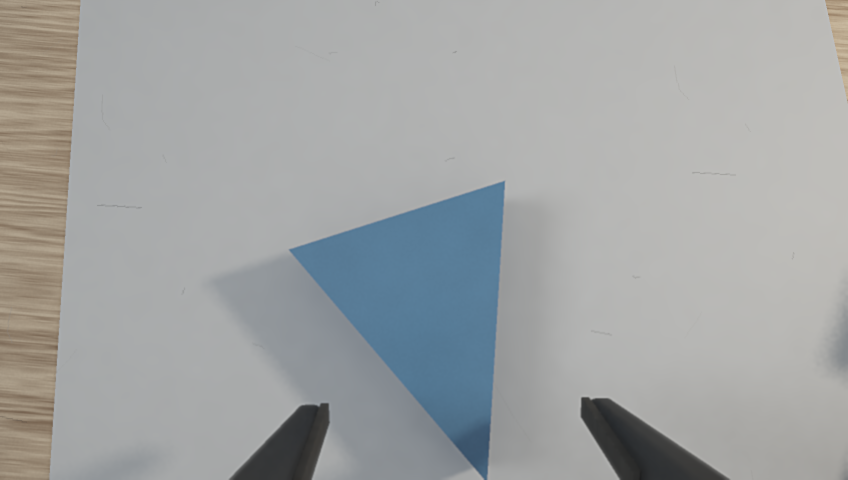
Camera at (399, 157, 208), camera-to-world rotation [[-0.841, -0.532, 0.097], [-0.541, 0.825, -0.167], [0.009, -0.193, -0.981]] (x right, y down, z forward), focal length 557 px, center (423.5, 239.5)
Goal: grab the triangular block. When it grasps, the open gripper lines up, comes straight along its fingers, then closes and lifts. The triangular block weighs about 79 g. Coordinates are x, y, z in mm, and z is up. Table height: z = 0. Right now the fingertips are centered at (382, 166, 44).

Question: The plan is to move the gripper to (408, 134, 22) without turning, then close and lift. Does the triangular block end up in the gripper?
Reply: No.

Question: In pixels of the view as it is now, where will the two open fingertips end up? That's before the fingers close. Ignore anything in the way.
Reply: (330, 277) and (541, 273)

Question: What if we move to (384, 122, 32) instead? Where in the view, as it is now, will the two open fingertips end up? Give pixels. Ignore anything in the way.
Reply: (406, 282) and (629, 277)

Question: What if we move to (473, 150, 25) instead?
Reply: (142, 214) and (353, 210)

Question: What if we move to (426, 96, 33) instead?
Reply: (343, 146) and (558, 142)

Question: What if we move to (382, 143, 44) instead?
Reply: (374, 343) and (619, 337)

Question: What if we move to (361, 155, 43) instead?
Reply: (410, 418) and (659, 412)

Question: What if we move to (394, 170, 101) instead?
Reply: (213, 426) and (599, 416)

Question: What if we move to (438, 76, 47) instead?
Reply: (341, 62) and (567, 58)
